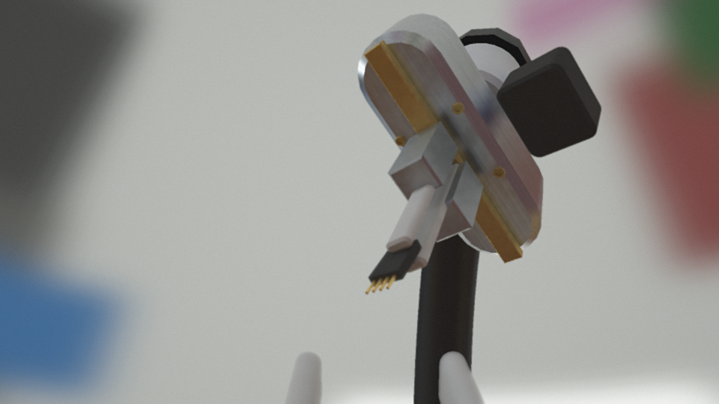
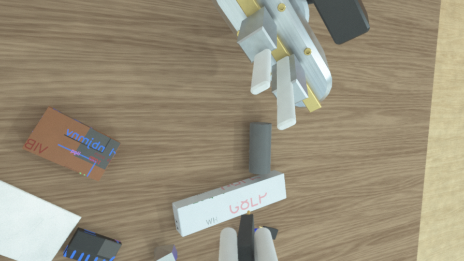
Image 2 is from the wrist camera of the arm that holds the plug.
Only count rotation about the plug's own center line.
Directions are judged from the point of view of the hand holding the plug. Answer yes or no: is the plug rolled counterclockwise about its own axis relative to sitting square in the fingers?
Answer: yes
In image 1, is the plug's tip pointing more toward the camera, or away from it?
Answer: toward
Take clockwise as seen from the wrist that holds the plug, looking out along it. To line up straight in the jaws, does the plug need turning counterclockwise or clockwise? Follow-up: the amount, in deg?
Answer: clockwise, 5°
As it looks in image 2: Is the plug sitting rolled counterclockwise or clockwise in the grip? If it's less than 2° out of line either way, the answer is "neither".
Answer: counterclockwise
